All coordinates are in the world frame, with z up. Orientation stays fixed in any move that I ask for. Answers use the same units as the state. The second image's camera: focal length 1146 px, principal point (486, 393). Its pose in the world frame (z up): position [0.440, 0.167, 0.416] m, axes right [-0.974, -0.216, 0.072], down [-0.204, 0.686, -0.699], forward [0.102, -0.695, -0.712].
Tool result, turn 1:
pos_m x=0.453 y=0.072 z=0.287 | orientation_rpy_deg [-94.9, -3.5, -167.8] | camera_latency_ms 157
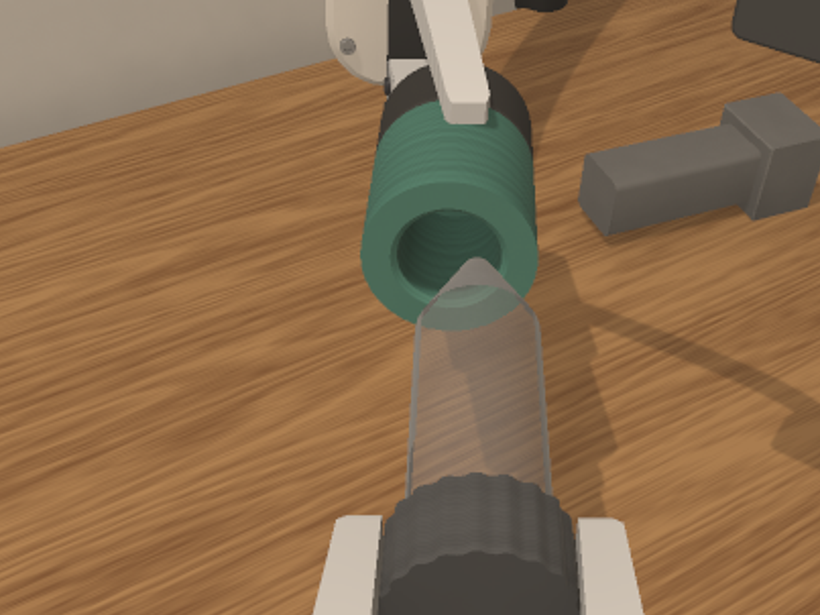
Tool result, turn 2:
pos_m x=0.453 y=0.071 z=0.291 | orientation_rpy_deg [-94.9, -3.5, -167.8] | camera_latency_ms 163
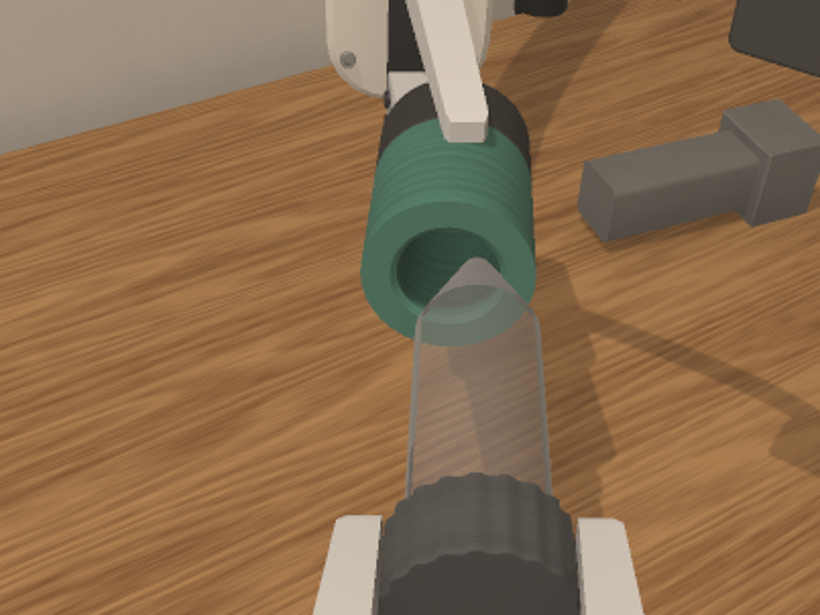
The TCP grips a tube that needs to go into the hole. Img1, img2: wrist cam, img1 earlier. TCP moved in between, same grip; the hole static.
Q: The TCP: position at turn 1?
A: x=0.453 y=0.072 z=0.287
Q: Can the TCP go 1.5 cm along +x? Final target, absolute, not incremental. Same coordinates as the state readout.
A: x=0.468 y=0.071 z=0.291
